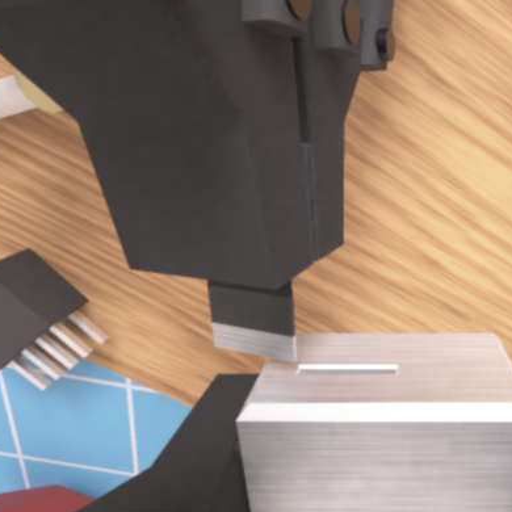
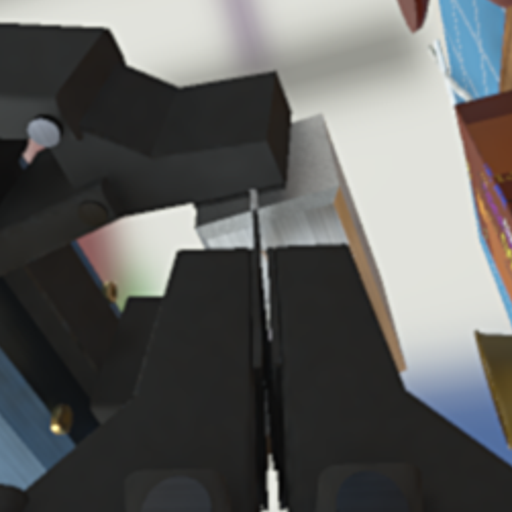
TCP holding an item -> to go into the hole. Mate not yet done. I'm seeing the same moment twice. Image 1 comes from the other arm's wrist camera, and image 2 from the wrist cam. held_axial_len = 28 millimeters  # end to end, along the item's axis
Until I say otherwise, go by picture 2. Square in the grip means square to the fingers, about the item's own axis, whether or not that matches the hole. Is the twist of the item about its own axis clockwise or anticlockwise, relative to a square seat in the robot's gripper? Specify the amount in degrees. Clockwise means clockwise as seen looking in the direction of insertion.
0 degrees
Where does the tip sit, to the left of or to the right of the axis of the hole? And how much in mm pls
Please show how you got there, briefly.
Tip at [255, 230], hole at [285, 285]
Gap along the axis ≈ 2.9 mm
Pushed straight in, it lands at [254, 217]
Its miss has a component of 26.7 px to the left
Scale that way ≈ 6.9 px/mm
Offset = 26.7 / 6.9 = 3.9 mm
=> 3.9 mm left
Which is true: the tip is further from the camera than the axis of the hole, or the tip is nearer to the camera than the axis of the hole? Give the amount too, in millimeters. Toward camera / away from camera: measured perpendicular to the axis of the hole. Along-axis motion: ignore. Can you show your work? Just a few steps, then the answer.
Picture 2: tip at [255, 230], hole at [285, 285]
Picture 1: tip at [254, 352], hole at [347, 369]
Let g be the gap along the axis, d the offset away from picture 2's camera, and s the offset to the right in picture 2
s ≈ -3.9 mm
In picture 2 it looks -7.3 mm out along the axis: 0.71 g + 0.71 d + 0.02 s = -7.3
In picture 1 it looks 3.3 mm out along the axis: 0.83 g - 0.22 d + 0.51 s = 3.3
Solving: g = 2.9 mm, d = -13.1 mm
=> 13.1 mm nearer
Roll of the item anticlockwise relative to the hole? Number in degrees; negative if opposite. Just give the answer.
-18
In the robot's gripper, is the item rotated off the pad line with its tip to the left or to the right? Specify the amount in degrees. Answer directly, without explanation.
2 degrees left
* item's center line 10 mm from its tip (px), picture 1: [248, 290]
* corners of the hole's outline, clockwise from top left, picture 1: [300, 366], [395, 366], [396, 372], [298, 372]
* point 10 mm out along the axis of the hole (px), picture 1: [345, 309]
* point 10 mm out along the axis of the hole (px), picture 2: [290, 340]
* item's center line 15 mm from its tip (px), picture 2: [263, 318]
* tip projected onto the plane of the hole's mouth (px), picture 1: [257, 369]
